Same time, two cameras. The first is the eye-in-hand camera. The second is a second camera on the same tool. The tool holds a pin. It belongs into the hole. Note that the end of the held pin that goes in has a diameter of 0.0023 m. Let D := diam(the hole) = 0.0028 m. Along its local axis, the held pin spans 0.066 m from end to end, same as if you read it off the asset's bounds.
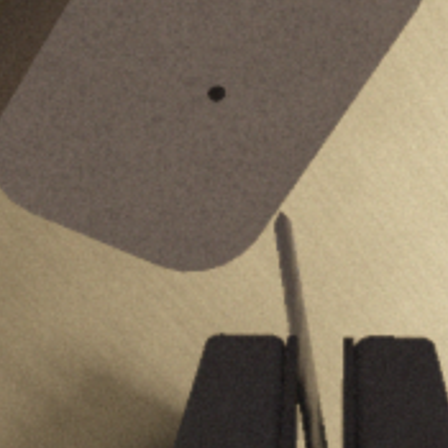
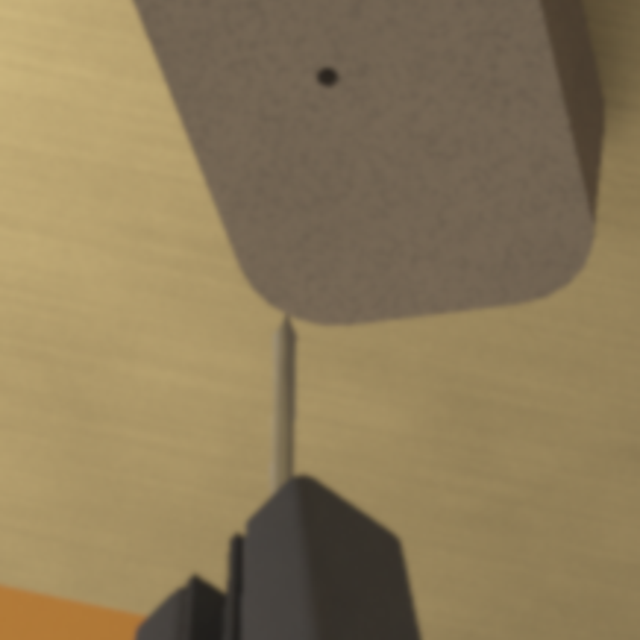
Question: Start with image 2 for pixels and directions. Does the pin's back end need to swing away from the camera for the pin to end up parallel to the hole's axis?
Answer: yes

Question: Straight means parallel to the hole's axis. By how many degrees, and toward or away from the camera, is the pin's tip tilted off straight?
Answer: 5 degrees, away from the camera.

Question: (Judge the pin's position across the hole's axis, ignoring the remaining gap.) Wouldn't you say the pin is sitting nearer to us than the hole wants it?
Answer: No

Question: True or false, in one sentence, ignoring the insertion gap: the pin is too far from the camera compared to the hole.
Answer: True, it is too far from the camera.
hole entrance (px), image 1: (216, 93)
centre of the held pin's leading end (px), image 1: (280, 211)
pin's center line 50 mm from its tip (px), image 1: (314, 436)
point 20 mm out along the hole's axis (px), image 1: (242, 160)
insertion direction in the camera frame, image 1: [-0.24, -0.58, 0.78]
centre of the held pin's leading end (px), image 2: (286, 315)
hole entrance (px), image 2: (327, 77)
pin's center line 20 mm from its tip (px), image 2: (283, 441)
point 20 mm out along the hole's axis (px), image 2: (300, 180)
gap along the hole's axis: 39.2 mm
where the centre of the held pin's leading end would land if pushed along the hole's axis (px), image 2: (341, 100)
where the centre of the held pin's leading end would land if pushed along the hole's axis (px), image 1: (224, 73)

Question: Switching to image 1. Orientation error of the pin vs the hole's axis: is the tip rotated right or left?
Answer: right

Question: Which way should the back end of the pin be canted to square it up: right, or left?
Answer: It should be canted right.

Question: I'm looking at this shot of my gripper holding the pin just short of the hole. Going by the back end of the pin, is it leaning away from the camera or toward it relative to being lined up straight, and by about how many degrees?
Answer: Toward the camera, 7°

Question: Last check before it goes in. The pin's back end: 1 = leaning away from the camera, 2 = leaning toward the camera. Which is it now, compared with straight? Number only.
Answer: 2

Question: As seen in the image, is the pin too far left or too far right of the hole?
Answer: Too far right

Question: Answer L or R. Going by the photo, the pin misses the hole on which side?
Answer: R
